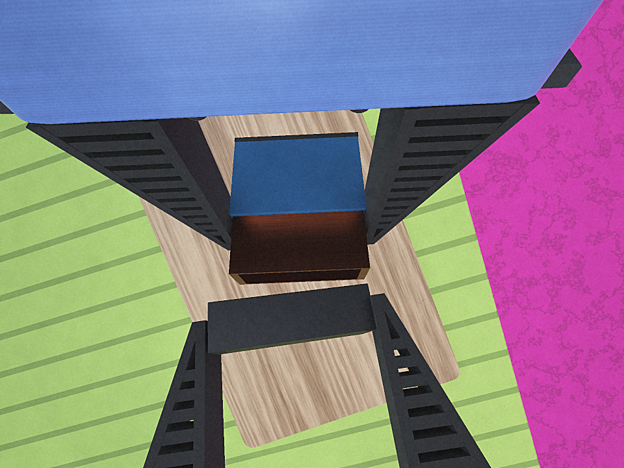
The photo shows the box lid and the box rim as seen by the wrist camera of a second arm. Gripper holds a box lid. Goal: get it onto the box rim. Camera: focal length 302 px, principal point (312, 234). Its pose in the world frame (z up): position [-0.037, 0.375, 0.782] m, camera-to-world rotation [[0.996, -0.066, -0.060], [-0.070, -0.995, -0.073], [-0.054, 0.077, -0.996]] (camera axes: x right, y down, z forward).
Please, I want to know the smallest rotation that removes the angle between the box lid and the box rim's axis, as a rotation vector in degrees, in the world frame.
[-1, -3, -5]

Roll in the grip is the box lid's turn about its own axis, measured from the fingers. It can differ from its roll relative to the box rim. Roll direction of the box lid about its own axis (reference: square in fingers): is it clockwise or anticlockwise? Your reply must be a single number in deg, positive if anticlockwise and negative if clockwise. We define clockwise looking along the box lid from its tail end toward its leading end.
-9

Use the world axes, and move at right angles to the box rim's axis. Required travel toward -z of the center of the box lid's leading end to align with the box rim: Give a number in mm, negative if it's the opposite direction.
2

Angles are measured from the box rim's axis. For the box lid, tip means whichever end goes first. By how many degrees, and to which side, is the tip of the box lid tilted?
6° to the left

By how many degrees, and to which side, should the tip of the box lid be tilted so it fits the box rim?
6° to the right

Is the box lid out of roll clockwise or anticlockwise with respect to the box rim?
clockwise

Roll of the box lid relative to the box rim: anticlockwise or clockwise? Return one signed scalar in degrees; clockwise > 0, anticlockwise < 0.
7
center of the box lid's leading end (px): (289, 297)
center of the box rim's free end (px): (300, 276)
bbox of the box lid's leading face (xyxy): [207, 283, 367, 311]
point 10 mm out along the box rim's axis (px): (301, 301)
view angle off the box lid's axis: 79 degrees
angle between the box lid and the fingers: 0 degrees
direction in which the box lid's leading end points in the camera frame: [-0.14, -0.92, 0.38]
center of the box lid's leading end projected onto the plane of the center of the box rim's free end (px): (289, 275)
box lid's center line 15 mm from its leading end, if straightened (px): (290, 337)
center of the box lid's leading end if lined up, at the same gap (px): (301, 298)
